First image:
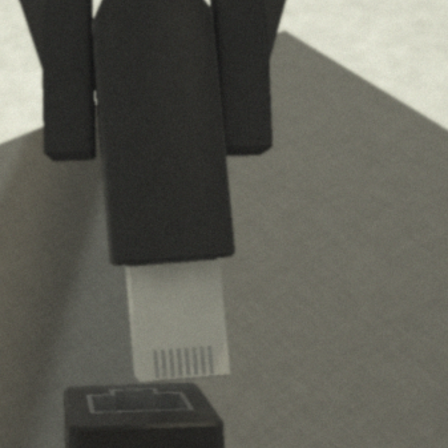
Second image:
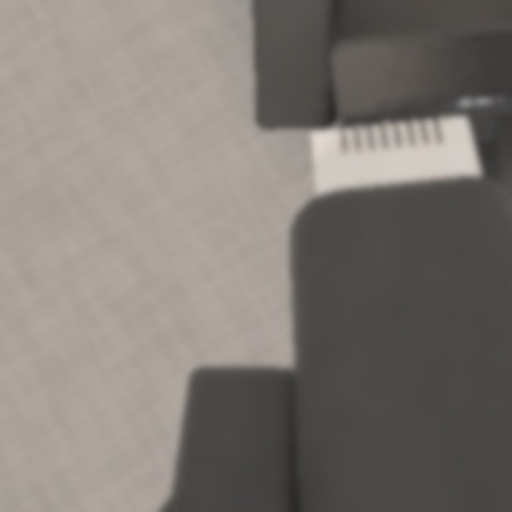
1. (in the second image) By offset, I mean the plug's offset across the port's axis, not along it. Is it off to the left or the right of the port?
left
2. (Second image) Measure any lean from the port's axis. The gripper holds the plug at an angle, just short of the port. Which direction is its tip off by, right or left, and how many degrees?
Left, 3.2 degrees
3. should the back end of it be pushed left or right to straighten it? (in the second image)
left
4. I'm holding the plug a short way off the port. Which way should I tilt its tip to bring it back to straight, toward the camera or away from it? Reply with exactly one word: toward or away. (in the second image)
away
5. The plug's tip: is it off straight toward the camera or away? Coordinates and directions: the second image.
Toward, by 7.3°.
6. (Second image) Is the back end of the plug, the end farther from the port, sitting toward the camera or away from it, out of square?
Away from it
